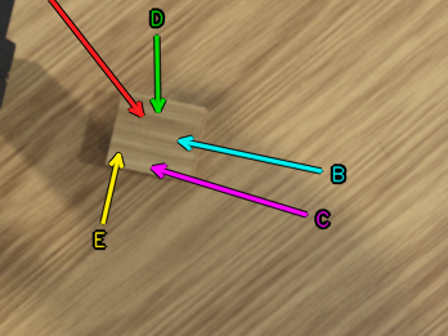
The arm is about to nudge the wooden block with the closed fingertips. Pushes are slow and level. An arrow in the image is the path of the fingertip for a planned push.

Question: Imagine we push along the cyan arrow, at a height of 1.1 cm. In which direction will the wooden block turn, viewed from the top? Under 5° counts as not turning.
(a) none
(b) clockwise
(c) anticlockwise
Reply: a
